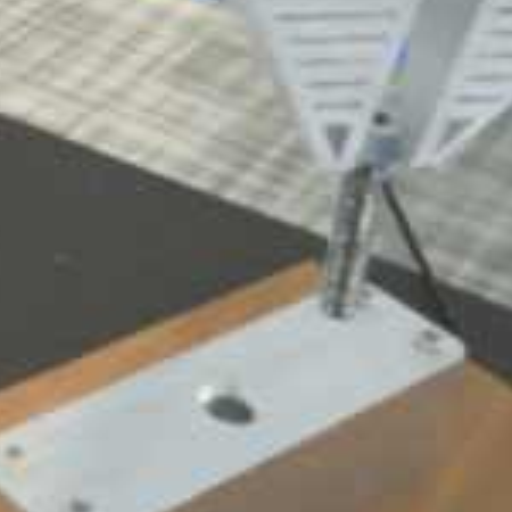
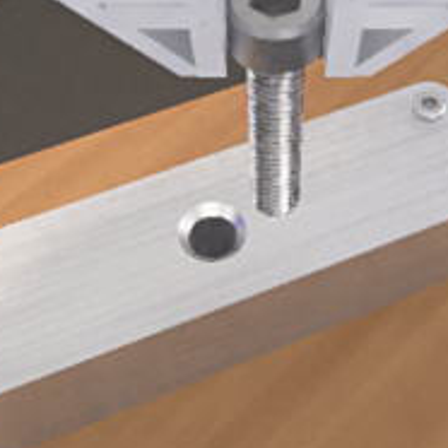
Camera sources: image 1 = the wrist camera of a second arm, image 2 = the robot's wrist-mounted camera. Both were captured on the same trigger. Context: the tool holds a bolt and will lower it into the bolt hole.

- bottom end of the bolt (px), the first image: [336, 310]
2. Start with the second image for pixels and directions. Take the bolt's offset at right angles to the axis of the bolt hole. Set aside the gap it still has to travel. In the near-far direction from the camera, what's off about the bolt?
It's too near the camera.
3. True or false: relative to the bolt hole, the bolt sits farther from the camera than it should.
False
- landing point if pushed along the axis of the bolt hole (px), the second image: [274, 277]
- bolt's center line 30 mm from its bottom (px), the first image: [372, 126]
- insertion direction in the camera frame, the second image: [0.00, 0.50, 0.87]
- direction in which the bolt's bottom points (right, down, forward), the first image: [-0.09, 0.92, 0.37]
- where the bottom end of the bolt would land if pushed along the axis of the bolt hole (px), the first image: [308, 429]
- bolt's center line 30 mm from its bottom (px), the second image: [275, 9]
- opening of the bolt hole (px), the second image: [212, 231]
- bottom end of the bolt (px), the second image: [275, 198]
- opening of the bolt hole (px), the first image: [231, 403]
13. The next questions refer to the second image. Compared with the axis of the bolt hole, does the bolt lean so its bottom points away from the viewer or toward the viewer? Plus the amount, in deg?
toward, 3°
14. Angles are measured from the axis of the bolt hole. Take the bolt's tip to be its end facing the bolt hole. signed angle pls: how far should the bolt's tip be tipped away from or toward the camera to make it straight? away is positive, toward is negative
+3°
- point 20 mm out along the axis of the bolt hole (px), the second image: [202, 154]
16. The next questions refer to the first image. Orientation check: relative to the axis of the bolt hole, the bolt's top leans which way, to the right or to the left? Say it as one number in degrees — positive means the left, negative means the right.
2
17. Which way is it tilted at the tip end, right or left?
right
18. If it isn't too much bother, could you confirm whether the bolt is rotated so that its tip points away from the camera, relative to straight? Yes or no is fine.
No
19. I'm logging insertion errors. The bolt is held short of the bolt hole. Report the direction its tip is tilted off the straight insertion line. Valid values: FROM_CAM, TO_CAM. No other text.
TO_CAM
